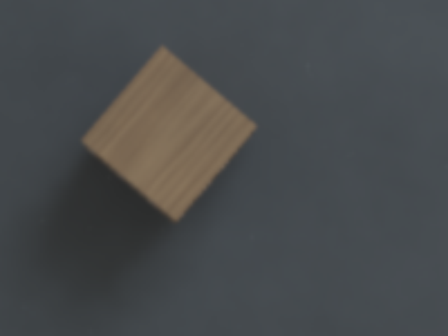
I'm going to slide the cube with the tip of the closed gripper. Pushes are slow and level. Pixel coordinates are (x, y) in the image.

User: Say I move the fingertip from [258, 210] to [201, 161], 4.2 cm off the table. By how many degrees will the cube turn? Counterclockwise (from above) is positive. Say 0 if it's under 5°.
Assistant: 0
